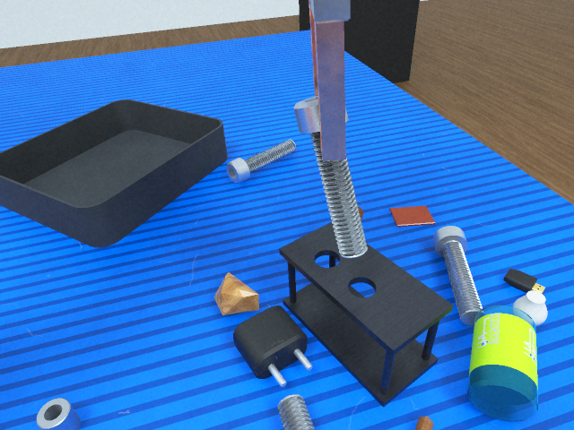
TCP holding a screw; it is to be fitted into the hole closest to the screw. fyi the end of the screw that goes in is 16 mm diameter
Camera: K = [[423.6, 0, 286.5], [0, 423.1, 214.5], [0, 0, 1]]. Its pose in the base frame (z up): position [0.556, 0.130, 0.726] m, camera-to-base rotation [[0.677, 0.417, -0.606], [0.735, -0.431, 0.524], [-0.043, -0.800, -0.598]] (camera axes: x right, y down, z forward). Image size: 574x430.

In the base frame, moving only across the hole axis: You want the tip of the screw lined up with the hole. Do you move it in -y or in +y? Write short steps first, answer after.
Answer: Move right ≈ 6.3 mm, along [0.80, 0.60, 0.00]
Move away from the camera ≈ 0.9 mm, along [-0.60, 0.80, 0.00]
y: 6.3 × 0.6 + 0.9 × 0.8 = 4.5 mm
Answer: +y
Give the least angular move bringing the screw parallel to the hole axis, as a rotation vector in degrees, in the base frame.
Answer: [1, 20, 0]
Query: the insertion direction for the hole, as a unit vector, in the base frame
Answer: [0.00, 0.00, -1.00]
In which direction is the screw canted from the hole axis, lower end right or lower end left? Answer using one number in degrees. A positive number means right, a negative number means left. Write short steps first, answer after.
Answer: Lower end at [353, 251]
50 mm back along its center line: [333, 167]
If it were straight, that would be at [358, 174]
The difference has a component of 26.7 px left
At about 2.01 px/mm, that's 26.7 / 2.01 = 13.3 mm
Its tail end leans asin(13.3 / 50) = 15° that way, so its lower end points right
Answer: 15
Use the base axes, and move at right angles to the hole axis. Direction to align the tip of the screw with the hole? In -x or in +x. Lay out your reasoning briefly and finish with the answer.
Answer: Move right ≈ 6.3 mm, along [0.80, 0.60, 0.00]
Move away from the camera ≈ 0.9 mm, along [-0.60, 0.80, 0.00]
x: 6.3 × 0.8 + 0.9 × -0.6 = 4.5 mm
Answer: +x
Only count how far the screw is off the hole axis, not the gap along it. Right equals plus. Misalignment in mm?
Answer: -6.3 mm
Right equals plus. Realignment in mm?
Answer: 6.3 mm
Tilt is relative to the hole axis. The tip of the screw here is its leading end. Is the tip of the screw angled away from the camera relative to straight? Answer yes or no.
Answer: no
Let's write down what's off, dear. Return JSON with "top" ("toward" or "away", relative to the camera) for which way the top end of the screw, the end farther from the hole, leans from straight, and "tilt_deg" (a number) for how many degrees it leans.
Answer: {"top": "away", "tilt_deg": 13}
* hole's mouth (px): [362, 287]
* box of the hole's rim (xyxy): [347, 277, 376, 297]
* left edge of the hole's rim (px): [347, 285]
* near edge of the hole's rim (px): [361, 297]
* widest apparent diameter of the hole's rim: 29 px
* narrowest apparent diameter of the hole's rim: 20 px
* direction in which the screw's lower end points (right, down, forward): [0.26, 0.90, 0.34]
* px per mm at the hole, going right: 1.7
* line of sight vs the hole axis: 44 degrees
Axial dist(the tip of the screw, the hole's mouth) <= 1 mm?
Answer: no
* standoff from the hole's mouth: 28.2 mm
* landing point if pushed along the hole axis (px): [351, 287]
